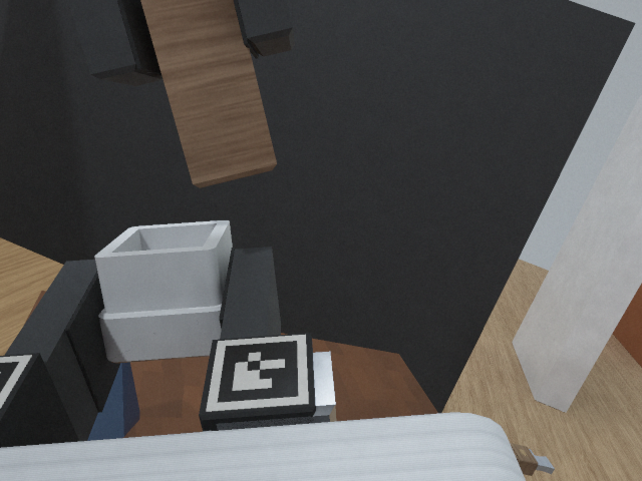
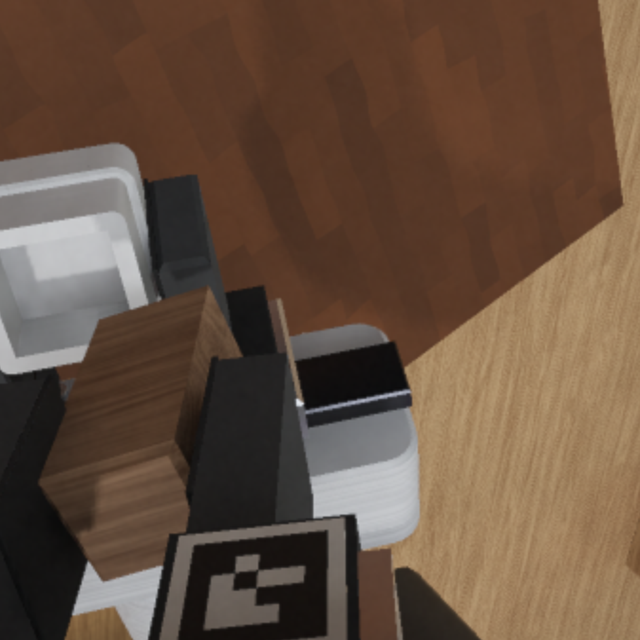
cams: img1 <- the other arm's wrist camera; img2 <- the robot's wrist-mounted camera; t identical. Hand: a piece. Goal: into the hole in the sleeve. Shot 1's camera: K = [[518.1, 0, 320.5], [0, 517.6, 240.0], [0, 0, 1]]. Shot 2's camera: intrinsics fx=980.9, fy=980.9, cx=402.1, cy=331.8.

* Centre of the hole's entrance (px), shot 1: [168, 236]
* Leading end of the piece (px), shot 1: [233, 176]
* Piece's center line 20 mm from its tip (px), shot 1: [208, 82]
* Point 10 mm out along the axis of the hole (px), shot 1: [161, 194]
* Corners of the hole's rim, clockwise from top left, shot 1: [111, 252], [138, 229], [216, 223], [202, 246]
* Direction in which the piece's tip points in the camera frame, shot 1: [0.22, 0.95, 0.23]
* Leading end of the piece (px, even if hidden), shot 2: [179, 345]
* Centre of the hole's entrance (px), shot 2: [60, 296]
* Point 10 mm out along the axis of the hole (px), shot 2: [56, 330]
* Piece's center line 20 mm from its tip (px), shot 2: [159, 425]
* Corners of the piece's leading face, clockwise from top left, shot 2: [110, 319], [205, 290], [244, 370], [154, 398]
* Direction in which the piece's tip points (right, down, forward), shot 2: [-0.06, -0.52, 0.85]
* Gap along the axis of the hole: 14 mm
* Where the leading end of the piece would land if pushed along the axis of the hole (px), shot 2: [176, 299]
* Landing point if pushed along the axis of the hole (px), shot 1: [240, 237]

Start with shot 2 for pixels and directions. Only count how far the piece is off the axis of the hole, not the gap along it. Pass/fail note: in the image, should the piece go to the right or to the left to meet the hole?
To the left

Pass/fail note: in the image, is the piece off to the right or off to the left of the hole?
Off to the right

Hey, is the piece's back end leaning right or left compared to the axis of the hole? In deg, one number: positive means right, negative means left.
-9

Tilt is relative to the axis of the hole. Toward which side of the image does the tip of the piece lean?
Right

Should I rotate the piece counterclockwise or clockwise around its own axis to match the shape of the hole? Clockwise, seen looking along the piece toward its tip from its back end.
Clockwise

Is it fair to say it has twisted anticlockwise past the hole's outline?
Yes

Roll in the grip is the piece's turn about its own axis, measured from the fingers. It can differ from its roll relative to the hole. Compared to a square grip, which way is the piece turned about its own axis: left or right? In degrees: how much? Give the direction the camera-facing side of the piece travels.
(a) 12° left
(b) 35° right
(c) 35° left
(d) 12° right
a

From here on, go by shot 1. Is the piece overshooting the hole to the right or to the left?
right

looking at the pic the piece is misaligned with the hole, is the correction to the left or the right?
to the left
